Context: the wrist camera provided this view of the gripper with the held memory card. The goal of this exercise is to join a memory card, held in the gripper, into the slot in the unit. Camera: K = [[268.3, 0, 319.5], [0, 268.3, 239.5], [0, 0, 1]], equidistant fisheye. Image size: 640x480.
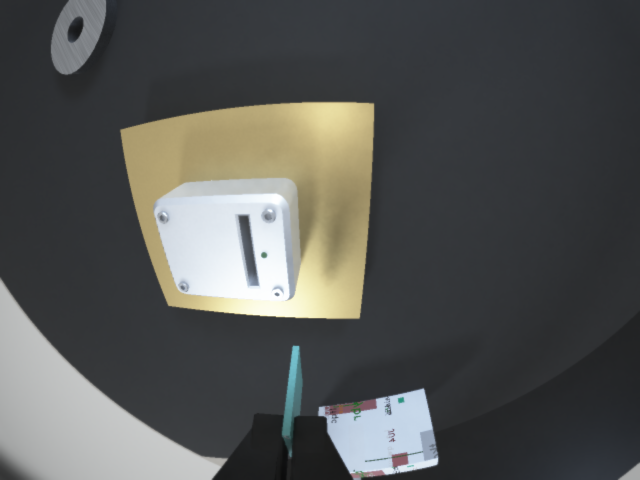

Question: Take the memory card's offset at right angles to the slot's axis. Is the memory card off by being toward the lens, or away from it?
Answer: Away from the lens, 35.8 mm.
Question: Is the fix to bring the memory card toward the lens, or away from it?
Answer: Toward the lens, 35.8 mm.
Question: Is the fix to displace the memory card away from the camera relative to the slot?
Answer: No
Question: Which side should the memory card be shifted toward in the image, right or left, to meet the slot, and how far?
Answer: Left, 25.2 mm
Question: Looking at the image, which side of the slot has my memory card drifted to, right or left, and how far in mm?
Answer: Right, 25.2 mm
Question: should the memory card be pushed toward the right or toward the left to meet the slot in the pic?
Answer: toward the left
